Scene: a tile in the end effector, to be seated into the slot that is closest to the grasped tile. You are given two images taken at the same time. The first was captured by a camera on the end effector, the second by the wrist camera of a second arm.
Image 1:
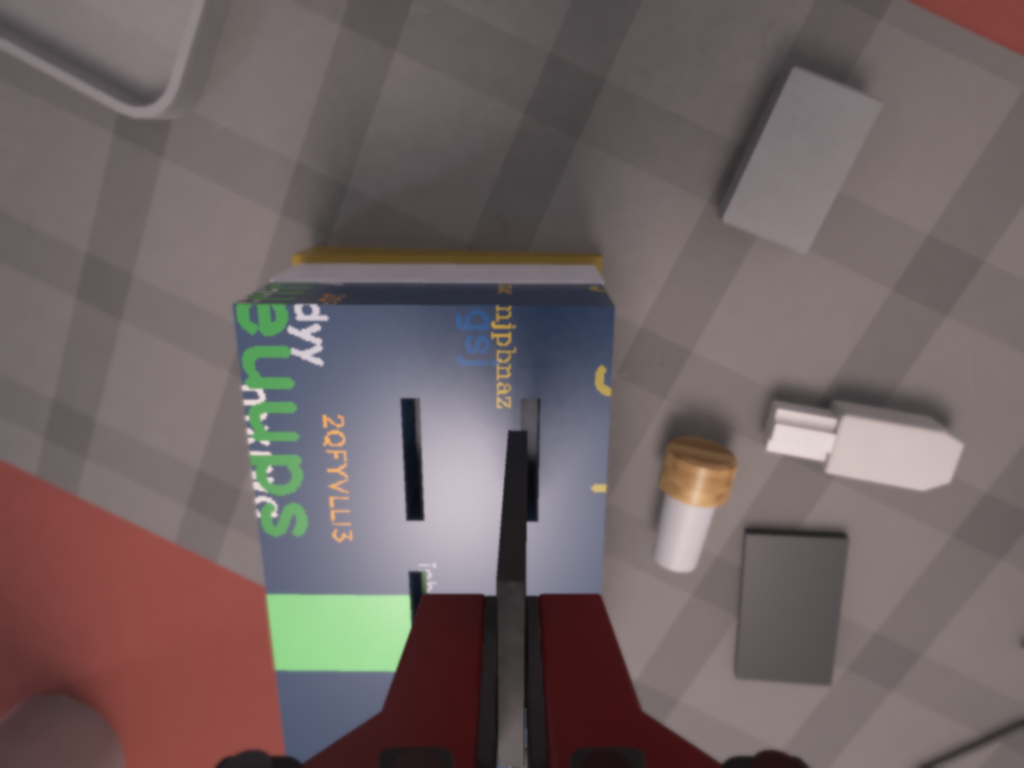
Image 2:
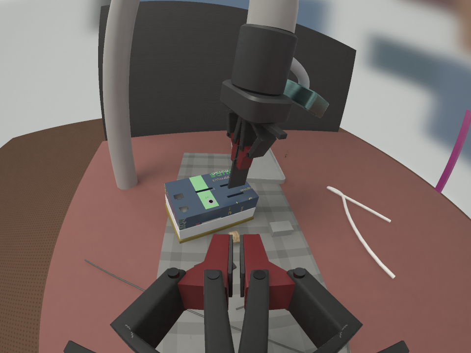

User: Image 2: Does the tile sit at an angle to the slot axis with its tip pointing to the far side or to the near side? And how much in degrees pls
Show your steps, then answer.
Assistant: If it were straight, the tile would be seen about 49° from end-on
It's seen about 50° from end-on
Its back end leans 50 - 49 = 1° to the far side, so its tip points to the near side
Final answer: Near side, 1°

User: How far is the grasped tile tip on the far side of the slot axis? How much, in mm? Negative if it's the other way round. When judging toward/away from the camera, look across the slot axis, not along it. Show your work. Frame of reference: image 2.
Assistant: Image 2: tip at (236, 186), slot at (235, 194)
Image 1: tip at (517, 498), slot at (529, 462)
Let g be the gap along the axis, d the offset away from image 2's camera, and s the offset to the right in image 2
s ≈ -1.9 mm
In image 2 it looks 12.2 mm out along the axis: 0.73 g + 0.69 d = 12.2
In image 1 it looks 6.6 mm out along the axis: 0.41 g - 0.59 d - 0.69 s = 6.6
Solving: g = 15.2 mm, d = 1.6 mm
Final answer: +1.6

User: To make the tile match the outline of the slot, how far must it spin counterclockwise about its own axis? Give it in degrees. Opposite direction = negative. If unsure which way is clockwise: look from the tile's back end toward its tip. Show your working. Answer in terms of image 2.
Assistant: Across its tip, its midline runs from (227, 188) to (244, 184)
Matched to the slot, that would run from (227, 188) to (244, 184)
So it's rolled about 0°
Final answer: 0

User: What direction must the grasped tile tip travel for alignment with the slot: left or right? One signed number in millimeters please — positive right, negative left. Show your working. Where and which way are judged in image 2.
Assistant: Tip at (236, 186), slot at (235, 194)
Gap along the axis ≈ 15.2 mm
Pushed straight in, it lands at (234, 193)
Its miss has a component of 1.3 px left
Scale that way ≈ 0.68 px/mm
Offset = 1.3 / 0.68 = 1.9 mm
Final answer: +1.9

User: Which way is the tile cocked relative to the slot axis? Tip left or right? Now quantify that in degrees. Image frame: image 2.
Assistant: 0°
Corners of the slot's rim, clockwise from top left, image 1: (520, 398), (540, 398), (538, 521), (519, 521)
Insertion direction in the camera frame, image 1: [0.01, -0.31, 0.95]
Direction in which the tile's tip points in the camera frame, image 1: [0.02, -0.30, 0.95]
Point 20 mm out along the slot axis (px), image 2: (237, 184)
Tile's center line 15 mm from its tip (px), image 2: (238, 178)
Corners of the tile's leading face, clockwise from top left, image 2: (227, 187), (243, 183), (244, 185), (228, 188)
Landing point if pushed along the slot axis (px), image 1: (517, 464)

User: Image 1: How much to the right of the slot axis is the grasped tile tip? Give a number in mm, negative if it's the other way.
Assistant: -2.5

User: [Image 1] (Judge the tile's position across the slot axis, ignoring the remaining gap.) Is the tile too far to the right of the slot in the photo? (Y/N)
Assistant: N

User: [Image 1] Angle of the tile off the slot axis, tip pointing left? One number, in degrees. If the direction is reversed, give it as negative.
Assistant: -1
